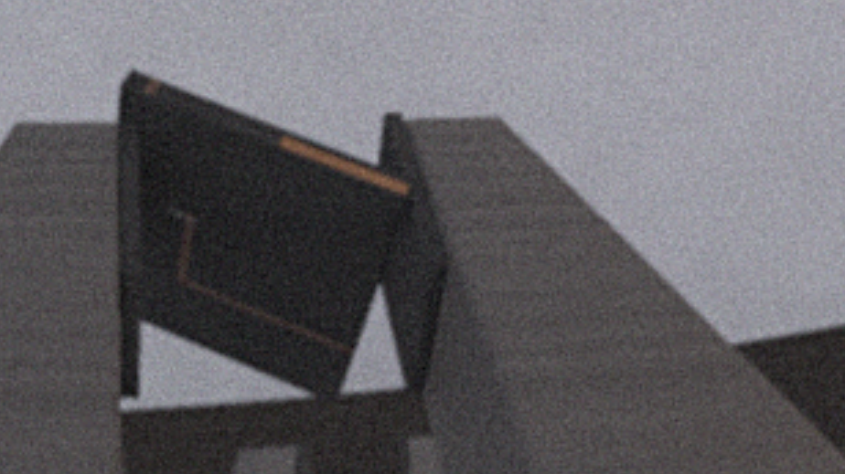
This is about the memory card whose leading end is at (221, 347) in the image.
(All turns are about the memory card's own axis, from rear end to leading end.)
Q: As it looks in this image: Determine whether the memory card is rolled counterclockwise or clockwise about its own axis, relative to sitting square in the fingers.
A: clockwise

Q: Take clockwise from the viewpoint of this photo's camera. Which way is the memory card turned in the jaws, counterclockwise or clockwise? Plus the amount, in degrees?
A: clockwise, 27°
